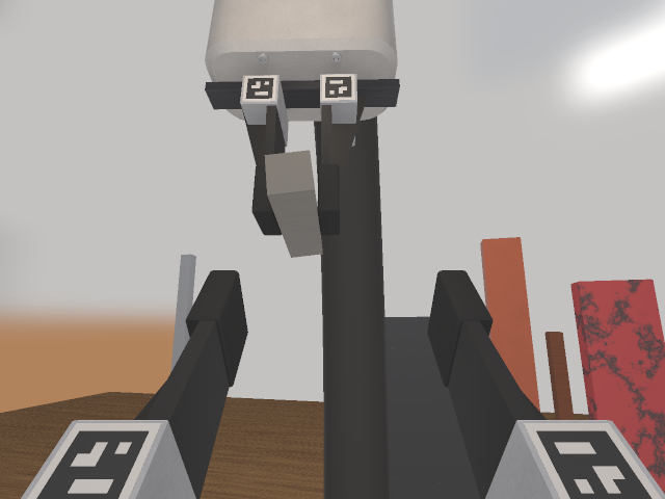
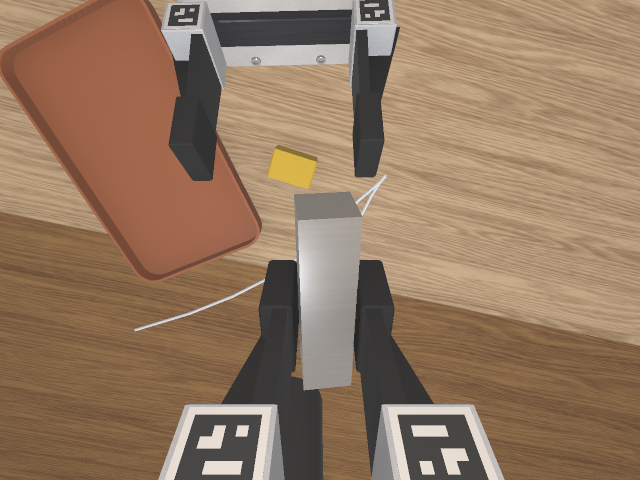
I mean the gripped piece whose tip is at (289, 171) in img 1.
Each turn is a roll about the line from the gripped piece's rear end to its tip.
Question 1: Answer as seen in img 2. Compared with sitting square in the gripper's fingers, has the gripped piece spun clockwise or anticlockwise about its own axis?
anticlockwise

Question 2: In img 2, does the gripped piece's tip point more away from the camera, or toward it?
toward
